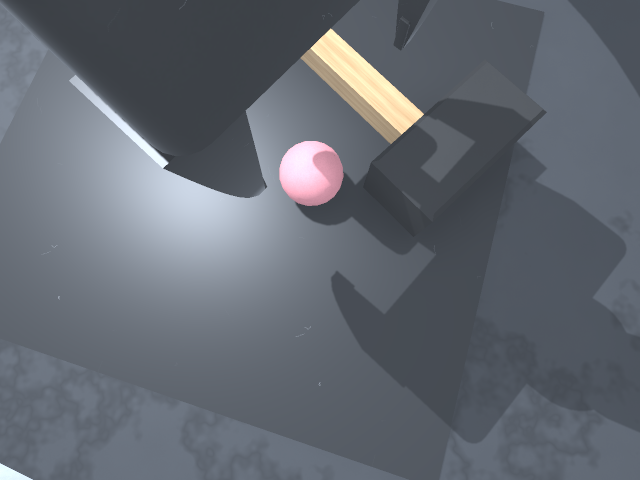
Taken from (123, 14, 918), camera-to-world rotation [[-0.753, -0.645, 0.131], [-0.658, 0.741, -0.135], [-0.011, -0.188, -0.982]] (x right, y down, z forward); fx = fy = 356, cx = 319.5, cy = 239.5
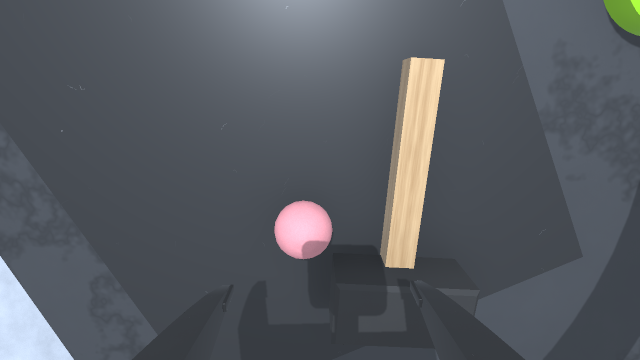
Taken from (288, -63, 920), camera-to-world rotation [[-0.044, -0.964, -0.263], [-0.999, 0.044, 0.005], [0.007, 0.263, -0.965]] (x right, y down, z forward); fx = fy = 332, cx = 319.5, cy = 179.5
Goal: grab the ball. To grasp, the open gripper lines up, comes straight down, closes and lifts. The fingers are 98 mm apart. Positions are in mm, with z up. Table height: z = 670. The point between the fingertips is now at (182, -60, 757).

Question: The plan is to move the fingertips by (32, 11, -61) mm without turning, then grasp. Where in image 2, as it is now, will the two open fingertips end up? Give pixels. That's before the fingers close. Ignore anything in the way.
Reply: (235, 199) and (373, 196)

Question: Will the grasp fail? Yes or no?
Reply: Yes

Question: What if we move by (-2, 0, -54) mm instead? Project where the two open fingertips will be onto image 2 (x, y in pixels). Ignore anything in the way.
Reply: (252, 247) and (389, 244)

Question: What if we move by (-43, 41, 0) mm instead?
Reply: (173, 354) and (339, 350)

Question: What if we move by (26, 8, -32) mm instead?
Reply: (229, 223) and (384, 220)

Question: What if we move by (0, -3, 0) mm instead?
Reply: (239, 287) and (414, 283)
